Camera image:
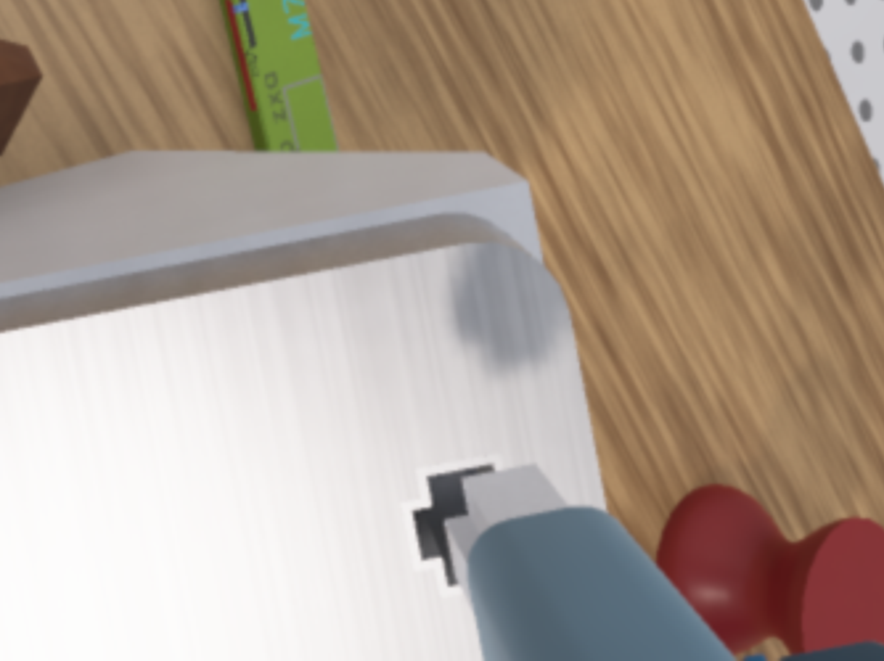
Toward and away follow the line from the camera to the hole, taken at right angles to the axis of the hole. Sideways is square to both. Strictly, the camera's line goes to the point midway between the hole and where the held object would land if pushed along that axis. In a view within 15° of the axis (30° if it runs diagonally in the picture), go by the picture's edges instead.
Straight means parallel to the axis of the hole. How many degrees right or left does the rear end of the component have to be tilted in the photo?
2° left.
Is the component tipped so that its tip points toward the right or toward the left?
Its tip points toward the left.
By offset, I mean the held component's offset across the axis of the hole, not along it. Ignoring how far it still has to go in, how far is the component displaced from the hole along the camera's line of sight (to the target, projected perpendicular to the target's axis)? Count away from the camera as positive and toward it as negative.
-8.8 mm
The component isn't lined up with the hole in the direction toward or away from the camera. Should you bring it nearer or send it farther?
Farther
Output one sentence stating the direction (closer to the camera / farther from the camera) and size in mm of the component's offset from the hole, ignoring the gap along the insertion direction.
The component is 8.8 mm closer to the camera.
